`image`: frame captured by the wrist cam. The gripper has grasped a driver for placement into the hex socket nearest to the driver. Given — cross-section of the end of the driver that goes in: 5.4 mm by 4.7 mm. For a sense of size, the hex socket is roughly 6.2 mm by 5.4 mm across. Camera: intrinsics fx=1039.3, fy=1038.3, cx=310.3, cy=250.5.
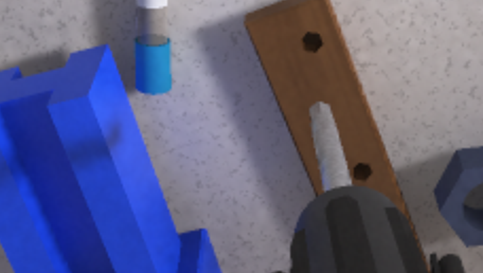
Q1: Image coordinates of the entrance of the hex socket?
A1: x=311, y=42
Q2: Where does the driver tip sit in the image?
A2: x=319, y=111
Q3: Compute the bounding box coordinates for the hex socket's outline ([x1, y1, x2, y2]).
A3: [300, 32, 322, 52]
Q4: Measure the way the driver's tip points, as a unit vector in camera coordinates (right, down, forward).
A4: [-0.06, -0.40, 0.91]
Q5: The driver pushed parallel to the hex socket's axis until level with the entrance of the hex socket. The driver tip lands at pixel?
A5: x=312, y=44
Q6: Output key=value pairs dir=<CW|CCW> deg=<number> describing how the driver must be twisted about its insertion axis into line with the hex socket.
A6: dir=CCW deg=14
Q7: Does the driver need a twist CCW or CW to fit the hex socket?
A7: It needs a 14° twist CCW.
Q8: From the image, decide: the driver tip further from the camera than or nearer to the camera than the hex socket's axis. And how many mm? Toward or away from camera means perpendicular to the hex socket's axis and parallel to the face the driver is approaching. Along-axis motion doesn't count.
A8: 0.6 mm further
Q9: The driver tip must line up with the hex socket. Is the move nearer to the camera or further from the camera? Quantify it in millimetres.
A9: 0.6 mm nearer
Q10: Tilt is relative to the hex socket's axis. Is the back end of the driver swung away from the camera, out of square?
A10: No
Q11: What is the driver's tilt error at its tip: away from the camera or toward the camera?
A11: The tip is off by 7° away from the camera.
